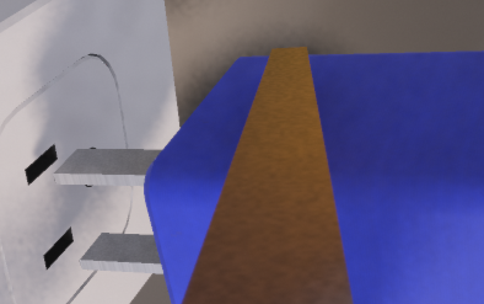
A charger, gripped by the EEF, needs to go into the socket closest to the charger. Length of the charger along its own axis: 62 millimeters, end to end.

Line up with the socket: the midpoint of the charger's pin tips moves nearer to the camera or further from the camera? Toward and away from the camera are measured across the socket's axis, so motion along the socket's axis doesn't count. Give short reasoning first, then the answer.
Tip at (95, 188), socket at (70, 187)
Gap along the axis ≈ 4.3 mm
Pushed straight in, it lands at (67, 185)
Its miss has a component of 3.4 px nearer to the camera
Scale that way ≈ 3.85 px/mm
Offset = 3.4 / 3.85 = 0.9 mm
Answer: further
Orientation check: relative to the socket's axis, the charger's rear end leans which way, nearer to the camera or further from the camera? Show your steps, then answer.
If it were straight, the charger would be seen about 61° from end-on
It's seen about 60° from end-on
Its rear end leans 61 - 60 = 1° nearer to the camera, so its tip points further from the camera
Answer: nearer
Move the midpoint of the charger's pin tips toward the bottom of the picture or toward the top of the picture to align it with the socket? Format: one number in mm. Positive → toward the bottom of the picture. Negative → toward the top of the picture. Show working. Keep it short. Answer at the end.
Tip at (95, 188), socket at (70, 187)
Gap along the axis ≈ 4.3 mm
Pushed straight in, it lands at (67, 185)
Its miss has a component of 2.3 px toward the top of the picture
Scale that way ≈ 7.49 px/mm
Offset = 2.3 / 7.49 = 0.3 mm
Answer: 0.3
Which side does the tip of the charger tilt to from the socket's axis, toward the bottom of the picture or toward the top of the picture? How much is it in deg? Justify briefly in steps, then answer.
Tip at (95, 188)
30 mm back along its center line: (312, 194)
If it were straight, that would be at (313, 215)
The difference has a component of 21.4 px toward the top of the picture
At about 8.18 px/mm, that's 21.4 / 8.18 = 2.6 mm
Its rear end leans asin(2.6 / 30) = 5° that way, so its tip points toward the bottom of the picture
Answer: down, 5°
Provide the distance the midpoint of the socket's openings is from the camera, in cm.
13.0 cm
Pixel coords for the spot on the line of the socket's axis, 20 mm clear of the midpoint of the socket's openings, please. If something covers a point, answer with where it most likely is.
(208, 205)
